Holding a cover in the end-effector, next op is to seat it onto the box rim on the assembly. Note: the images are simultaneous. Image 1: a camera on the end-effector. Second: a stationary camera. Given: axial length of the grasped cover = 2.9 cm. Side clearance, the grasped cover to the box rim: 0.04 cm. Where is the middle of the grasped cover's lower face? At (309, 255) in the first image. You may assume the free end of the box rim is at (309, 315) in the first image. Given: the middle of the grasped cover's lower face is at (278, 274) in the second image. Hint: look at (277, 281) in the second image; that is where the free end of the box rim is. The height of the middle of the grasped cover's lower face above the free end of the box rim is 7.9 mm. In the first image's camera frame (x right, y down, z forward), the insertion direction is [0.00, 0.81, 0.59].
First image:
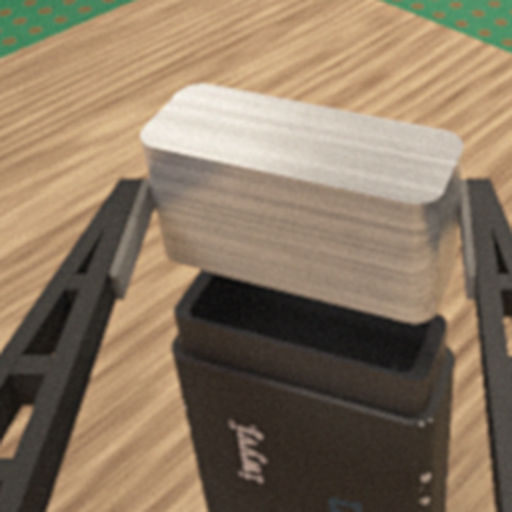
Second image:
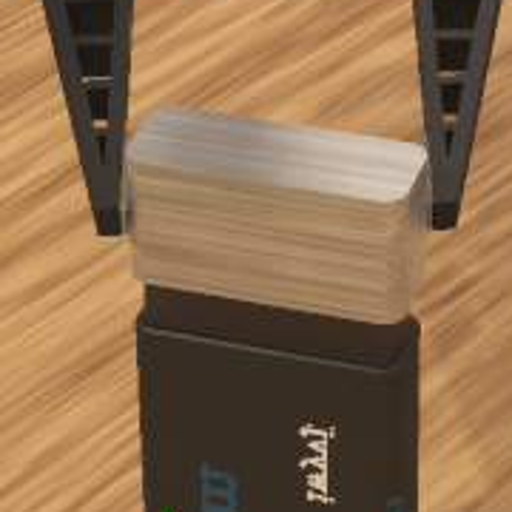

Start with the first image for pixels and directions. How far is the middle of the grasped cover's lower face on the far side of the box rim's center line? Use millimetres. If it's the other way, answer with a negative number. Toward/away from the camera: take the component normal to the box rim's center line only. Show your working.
The first image: bottom at (309, 255), box rim at (309, 315)
The second image: bottom at (278, 274), box rim at (277, 281)
Let g be the gap along the axis, d the offset away from the first image's camera, and s the offset to the right in the first image
s ≈ 1.0 mm
In the first image it looks 11.7 mm out along the axis: 0.68 g + 0.73 d = 11.7
In the second image it looks 1.4 mm out along the axis: 0.82 g - 0.57 d - 0.08 s = 1.4
Solving: g = 7.9 mm, d = 8.7 mm
Answer: 8.7

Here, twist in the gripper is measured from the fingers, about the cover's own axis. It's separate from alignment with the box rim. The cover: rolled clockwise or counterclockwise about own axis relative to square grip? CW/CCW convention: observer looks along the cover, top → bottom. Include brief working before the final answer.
Across its bottom, its midline runs from (182, 224) to (447, 288)
Square in the fingers, that would run from (166, 255) to (452, 255)
So it's rolled about 19° clockwise
Answer: Clockwise

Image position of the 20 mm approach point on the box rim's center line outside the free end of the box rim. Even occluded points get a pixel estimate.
(303, 240)

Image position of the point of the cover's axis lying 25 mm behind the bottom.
(301, 155)

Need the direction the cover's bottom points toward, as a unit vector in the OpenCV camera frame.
[0.00, 0.81, 0.59]

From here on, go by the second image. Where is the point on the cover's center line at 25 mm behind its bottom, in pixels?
(276, 168)

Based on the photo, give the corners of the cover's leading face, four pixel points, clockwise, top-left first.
(160, 222), (430, 268), (401, 328), (124, 280)

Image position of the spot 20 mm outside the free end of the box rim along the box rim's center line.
(275, 198)

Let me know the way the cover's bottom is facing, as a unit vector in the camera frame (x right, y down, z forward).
[-0.02, 0.86, 0.52]

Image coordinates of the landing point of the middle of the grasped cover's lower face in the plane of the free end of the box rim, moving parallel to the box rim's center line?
(278, 307)

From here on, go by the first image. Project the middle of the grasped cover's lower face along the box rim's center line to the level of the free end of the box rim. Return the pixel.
(311, 283)
